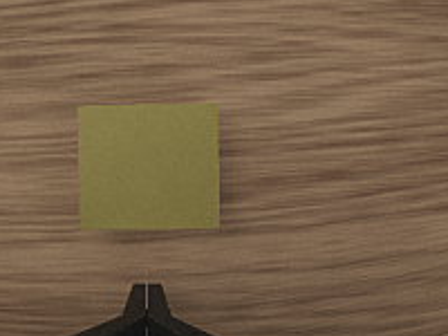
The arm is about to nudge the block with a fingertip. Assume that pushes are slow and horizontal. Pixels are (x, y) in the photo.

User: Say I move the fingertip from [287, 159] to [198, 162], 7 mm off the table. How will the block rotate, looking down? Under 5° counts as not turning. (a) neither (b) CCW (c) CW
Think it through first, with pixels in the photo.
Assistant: In the photo, it goes mostly left.
The center of mass is at [148, 164].
The push's line passes through the center of mass.
Pushing left, through the center of mass, slides it with almost no turn.
Answer: a
